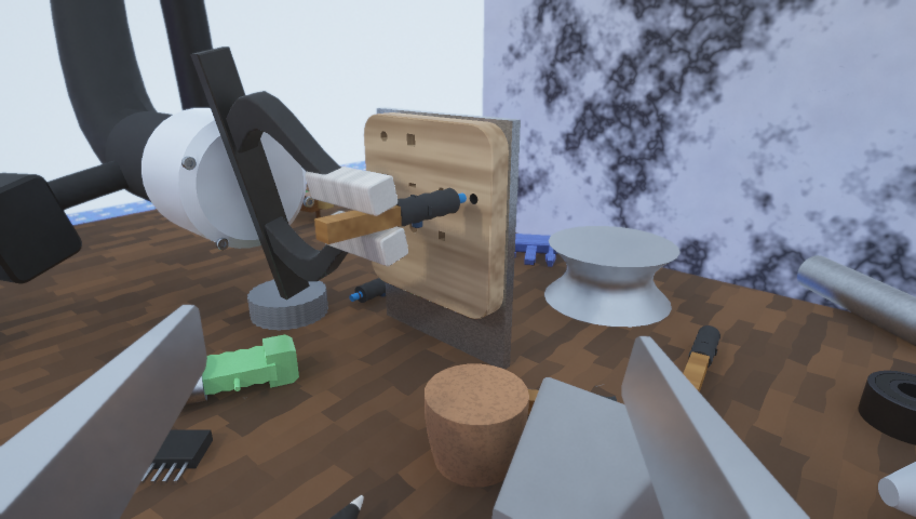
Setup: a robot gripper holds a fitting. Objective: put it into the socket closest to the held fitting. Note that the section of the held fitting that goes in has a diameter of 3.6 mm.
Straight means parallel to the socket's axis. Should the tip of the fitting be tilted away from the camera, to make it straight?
Yes

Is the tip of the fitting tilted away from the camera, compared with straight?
No

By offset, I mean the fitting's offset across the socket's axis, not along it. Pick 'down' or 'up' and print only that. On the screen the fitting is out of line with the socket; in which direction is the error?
up
